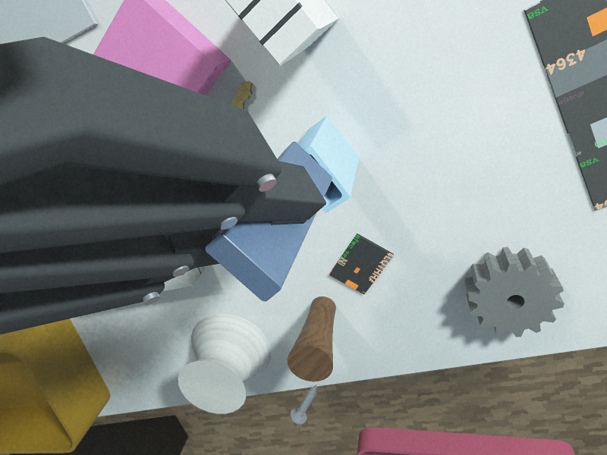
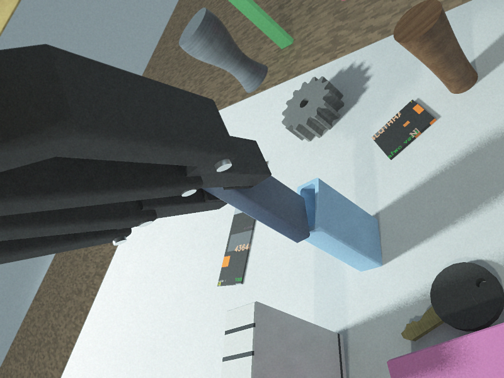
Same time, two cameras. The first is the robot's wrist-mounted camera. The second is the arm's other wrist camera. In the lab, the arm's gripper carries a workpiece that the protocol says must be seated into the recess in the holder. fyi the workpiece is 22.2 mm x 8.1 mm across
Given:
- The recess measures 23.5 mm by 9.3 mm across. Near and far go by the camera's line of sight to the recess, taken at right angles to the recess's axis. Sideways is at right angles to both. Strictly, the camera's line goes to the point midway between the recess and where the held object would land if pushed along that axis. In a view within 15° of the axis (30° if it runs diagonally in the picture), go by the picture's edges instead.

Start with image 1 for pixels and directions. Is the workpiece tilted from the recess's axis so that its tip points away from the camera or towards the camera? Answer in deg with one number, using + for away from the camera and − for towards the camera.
-2
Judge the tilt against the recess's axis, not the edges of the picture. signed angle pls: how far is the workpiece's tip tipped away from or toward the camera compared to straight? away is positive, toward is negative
-2°
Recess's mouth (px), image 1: x=318, y=180
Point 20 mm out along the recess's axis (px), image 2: x=278, y=187
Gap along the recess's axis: 3 mm
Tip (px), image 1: x=307, y=165
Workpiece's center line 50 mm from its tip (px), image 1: x=273, y=220
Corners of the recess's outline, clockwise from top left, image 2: x=300, y=189, x=314, y=182, x=315, y=224, x=299, y=231
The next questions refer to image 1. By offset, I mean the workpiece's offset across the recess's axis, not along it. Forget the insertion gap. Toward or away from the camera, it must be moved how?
Away from the camera
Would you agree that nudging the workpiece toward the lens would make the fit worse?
Yes
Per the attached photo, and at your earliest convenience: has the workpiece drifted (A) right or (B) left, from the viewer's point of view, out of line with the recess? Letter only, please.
B
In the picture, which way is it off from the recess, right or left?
left
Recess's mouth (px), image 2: x=307, y=206
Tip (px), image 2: x=300, y=219
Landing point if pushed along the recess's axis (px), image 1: x=308, y=163
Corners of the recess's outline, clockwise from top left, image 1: x=292, y=164, x=309, y=152, x=343, y=196, x=326, y=207
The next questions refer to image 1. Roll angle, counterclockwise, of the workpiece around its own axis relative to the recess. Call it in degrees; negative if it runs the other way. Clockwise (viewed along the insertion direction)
9
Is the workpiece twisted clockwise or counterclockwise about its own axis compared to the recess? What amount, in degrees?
Counterclockwise, 9°
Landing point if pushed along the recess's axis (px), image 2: x=304, y=222
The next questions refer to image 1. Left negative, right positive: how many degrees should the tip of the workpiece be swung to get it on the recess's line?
-2°
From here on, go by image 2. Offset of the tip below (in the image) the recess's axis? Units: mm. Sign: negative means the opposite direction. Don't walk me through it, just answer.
7
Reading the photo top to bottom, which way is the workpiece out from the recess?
Toward the bottom
